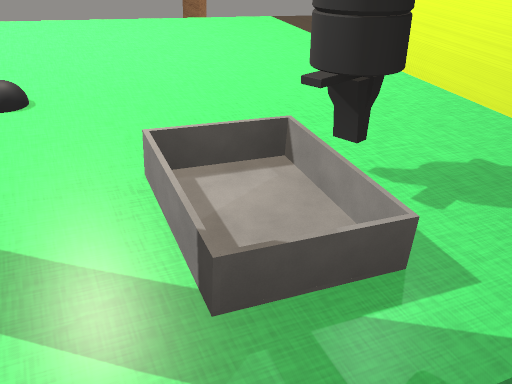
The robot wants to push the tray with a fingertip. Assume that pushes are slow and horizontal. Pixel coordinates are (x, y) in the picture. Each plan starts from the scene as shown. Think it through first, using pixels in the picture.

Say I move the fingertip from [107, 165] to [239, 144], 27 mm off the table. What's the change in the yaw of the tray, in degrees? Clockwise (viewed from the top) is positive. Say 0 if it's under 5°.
Center of mass: [259, 200]
Looking along the push, its line passes 54 mm left of the center of mass.
Pushing on the left turns it clockwise.
Answer: 35

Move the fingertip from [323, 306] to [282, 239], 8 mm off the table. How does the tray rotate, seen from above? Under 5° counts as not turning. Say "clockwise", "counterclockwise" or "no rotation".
Center of mass: [259, 200]
Looking along the push, its line passes 1 mm right of the center of mass.
That leaves almost no lever to turn it.
Answer: no rotation

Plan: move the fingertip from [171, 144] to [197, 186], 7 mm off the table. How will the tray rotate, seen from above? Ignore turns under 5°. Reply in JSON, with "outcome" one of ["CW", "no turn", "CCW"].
Center of mass: [259, 200]
Looking along the push, its line passes 30 mm right of the center of mass.
Pushing on the right turns it counterclockwise.
Answer: {"outcome": "CCW"}

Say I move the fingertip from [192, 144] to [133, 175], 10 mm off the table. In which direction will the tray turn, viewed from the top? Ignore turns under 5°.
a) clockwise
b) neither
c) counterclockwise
Center of mass: [259, 200]
Looking along the push, its line passes 90 mm right of the center of mass.
Pushing on the right turns it counterclockwise.
Answer: c

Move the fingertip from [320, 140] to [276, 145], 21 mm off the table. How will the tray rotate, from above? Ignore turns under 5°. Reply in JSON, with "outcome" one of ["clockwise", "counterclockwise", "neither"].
Center of mass: [259, 200]
Looking along the push, its line passes 59 mm right of the center of mass.
Pushing on the right turns it counterclockwise.
Answer: {"outcome": "counterclockwise"}
